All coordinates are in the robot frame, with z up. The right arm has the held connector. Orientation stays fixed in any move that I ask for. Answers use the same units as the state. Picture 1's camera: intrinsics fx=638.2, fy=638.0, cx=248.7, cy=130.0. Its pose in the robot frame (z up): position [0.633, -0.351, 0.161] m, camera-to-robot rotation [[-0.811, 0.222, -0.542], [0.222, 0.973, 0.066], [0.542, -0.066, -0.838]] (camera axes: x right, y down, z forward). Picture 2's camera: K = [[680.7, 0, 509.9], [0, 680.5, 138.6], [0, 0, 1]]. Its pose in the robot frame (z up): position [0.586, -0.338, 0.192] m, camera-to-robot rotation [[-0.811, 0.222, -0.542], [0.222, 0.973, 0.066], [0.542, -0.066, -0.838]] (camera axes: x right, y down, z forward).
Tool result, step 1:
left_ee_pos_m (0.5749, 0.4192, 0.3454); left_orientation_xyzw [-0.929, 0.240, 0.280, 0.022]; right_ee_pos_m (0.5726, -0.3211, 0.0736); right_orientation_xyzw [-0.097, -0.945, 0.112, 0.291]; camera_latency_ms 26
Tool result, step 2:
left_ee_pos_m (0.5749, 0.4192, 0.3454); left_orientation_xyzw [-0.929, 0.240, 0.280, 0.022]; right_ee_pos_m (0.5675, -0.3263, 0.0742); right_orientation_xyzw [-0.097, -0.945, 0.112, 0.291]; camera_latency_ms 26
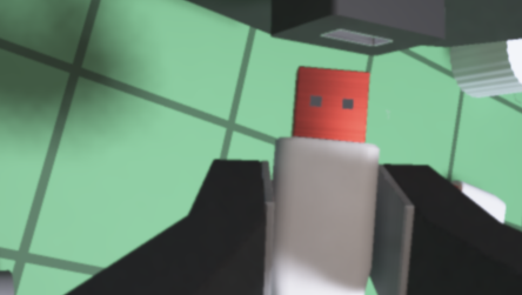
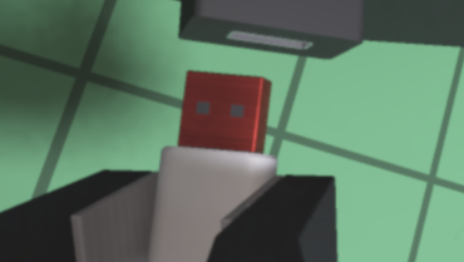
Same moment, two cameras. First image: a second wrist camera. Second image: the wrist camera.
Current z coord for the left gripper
0.3454
